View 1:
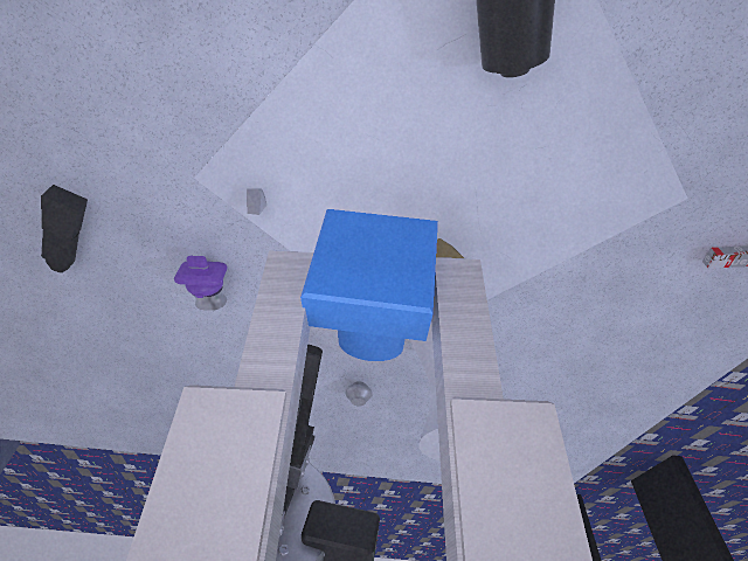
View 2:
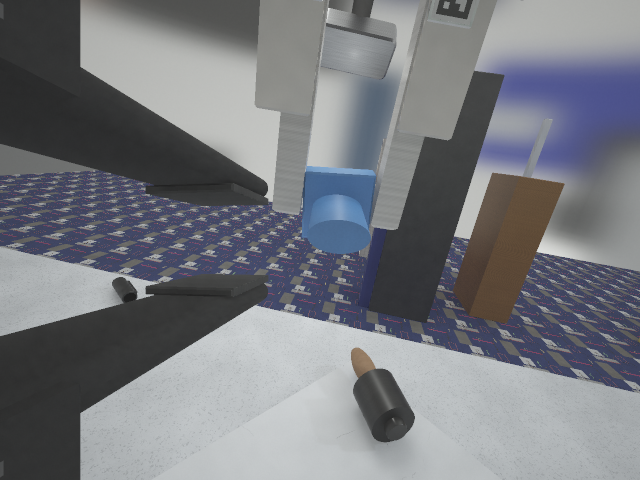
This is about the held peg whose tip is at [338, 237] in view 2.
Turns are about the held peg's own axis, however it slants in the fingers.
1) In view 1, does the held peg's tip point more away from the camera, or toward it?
Away
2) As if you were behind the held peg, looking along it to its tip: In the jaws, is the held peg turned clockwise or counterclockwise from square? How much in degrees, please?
Clockwise, 6°
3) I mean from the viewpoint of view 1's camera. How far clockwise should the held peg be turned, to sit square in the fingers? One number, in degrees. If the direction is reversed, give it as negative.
-6
